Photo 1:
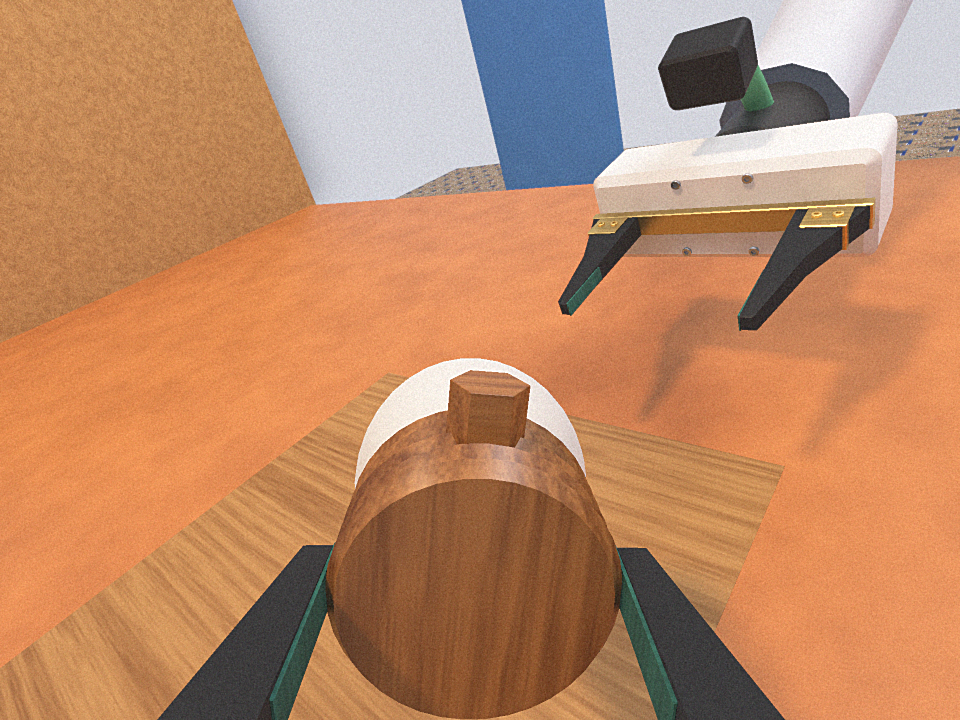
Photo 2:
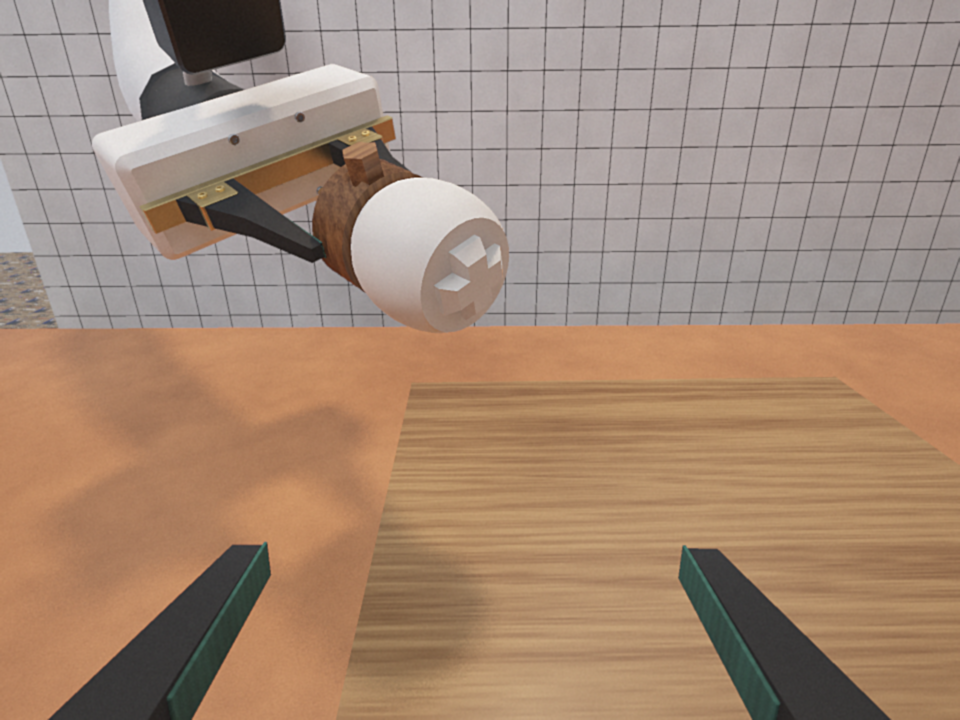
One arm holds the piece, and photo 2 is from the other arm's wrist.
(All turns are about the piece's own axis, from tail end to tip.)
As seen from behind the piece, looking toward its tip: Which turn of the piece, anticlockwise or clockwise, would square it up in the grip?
Anticlockwise
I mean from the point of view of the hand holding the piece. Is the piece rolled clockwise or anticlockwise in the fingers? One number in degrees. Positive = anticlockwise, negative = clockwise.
-5
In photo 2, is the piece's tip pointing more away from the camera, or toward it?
Toward
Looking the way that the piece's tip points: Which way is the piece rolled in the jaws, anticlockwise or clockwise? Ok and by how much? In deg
5° clockwise
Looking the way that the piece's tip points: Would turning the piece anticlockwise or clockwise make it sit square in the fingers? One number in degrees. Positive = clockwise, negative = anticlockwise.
-5
